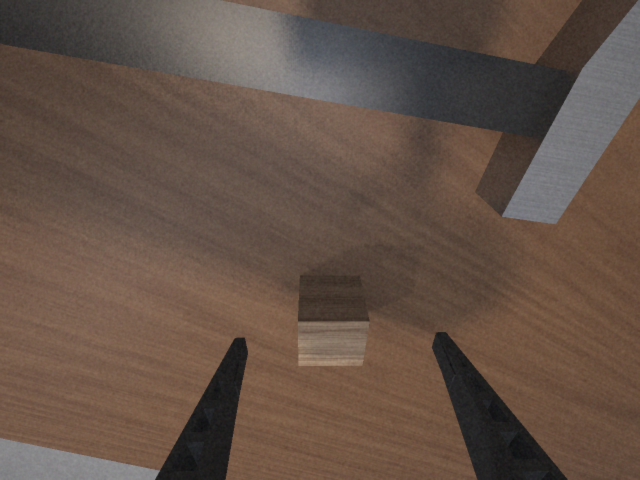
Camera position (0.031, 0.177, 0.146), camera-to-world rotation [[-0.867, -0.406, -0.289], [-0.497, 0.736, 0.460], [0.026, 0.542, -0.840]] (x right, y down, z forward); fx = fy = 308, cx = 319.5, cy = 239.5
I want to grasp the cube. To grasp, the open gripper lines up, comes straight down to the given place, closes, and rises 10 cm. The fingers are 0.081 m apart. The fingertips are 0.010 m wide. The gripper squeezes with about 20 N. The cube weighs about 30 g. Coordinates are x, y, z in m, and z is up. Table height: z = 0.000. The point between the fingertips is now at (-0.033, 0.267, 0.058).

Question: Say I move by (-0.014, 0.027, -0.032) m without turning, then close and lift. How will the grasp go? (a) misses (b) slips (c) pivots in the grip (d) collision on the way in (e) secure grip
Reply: e
